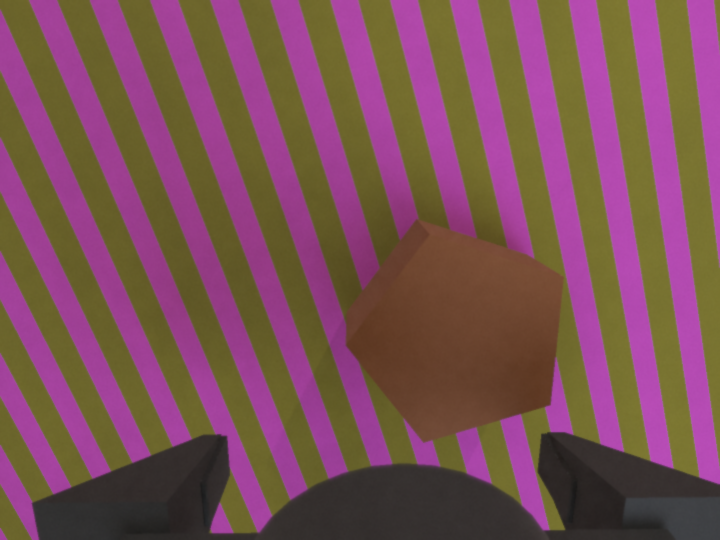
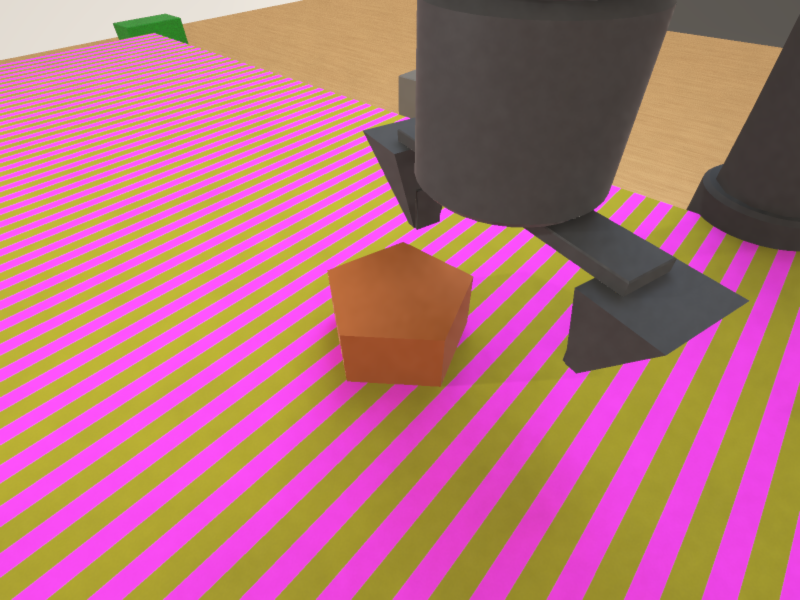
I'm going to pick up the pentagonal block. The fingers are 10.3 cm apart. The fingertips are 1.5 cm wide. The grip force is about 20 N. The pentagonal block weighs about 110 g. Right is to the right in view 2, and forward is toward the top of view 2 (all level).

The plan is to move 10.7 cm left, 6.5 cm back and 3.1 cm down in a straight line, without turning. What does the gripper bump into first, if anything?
The pentagonal block
